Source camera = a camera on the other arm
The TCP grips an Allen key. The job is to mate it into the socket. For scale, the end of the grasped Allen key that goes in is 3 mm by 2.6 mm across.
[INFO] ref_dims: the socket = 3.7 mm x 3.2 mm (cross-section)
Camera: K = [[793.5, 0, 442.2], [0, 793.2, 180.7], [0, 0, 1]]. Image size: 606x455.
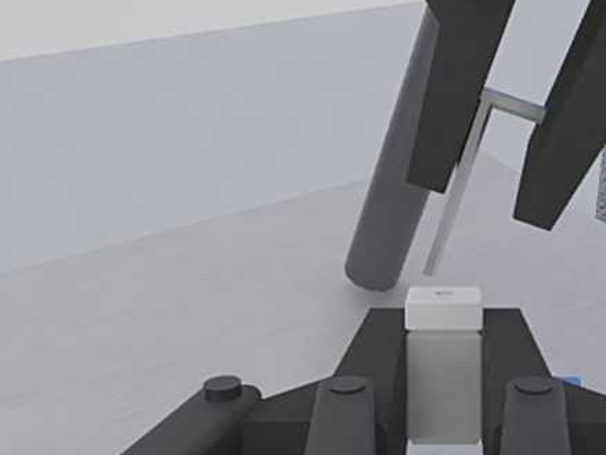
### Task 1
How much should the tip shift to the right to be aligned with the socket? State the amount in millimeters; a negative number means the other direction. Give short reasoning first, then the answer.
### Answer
Tip at [426, 274], socket at [444, 293]
Gap along the axis ≈ 2.4 mm
Pushed straight in, it lands at [426, 288]
Its miss has a component of 17.9 px to the left
Scale that way ≈ 5.92 px/mm
Offset = 17.9 / 5.92 = 3.0 mm
So: 3.0
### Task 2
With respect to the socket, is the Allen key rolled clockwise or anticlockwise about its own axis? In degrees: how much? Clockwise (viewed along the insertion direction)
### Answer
Hard to tell from this view: probably between 24° clockwise and 13° anticlockwise. I'd look again from closer, or from another side.
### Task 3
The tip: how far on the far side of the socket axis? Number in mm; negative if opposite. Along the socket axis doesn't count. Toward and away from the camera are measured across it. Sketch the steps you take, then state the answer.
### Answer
Tip at [426, 274], socket at [444, 293]
Gap along the axis ≈ 2.4 mm
Pushed straight in, it lands at [426, 288]
Its miss has a component of 4.8 px further from the camera
Scale that way ≈ 1.17 px/mm
Offset = 4.8 / 1.17 = 4.1 mm
So: 4.1
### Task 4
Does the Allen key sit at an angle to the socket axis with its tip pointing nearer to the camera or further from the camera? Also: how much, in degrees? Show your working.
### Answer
If it were straight, the Allen key would be seen about 80° from end-on
It's seen about 80° from end-on
Its rear end leans 80 - 80 = 0°
So: 0°
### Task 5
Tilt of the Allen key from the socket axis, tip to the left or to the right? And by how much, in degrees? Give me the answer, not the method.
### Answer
left, 19°
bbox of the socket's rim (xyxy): [434, 291, 454, 295]
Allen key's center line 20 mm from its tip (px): [464, 164]
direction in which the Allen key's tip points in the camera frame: [-0.32, 0.95, 0.06]
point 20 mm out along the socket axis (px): [444, 173]
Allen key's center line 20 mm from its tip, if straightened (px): [426, 158]
